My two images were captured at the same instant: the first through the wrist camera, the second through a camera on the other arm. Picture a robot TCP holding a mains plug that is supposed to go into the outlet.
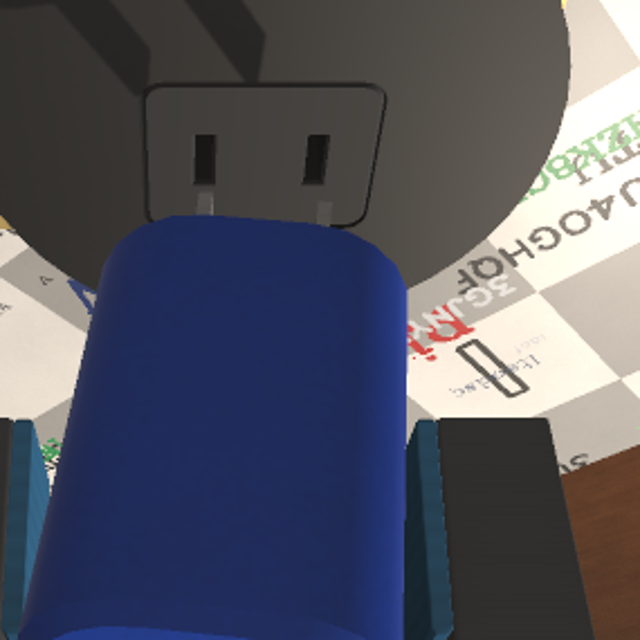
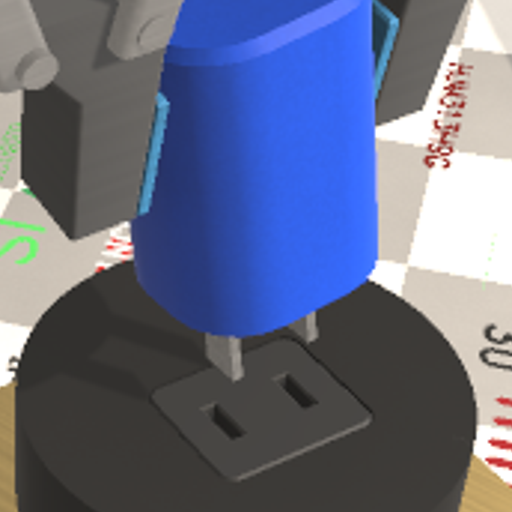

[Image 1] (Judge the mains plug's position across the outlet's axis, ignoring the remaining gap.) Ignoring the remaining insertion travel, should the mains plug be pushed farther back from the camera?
Yes.
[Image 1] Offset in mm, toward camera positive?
1 mm
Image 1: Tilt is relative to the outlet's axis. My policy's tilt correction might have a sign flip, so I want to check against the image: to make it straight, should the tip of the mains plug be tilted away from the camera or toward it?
The tip should be tilted toward the camera.
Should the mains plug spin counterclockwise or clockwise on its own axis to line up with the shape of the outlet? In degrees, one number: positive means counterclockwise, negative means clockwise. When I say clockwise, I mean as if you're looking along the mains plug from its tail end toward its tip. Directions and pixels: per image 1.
0
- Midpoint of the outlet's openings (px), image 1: (259, 160)
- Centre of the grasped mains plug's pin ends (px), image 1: (264, 217)
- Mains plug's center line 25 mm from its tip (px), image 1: (243, 387)
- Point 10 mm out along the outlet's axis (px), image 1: (261, 225)
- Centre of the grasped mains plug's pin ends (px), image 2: (262, 350)
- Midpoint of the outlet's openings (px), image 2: (259, 405)
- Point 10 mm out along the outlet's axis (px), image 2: (265, 354)
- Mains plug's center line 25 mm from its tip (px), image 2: (250, 210)
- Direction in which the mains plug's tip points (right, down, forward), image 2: [0.21, 0.76, 0.61]
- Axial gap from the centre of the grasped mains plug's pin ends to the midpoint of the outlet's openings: 10 mm
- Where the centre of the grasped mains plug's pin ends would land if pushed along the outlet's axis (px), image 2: (255, 400)
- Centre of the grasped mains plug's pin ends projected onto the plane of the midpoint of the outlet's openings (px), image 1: (261, 153)
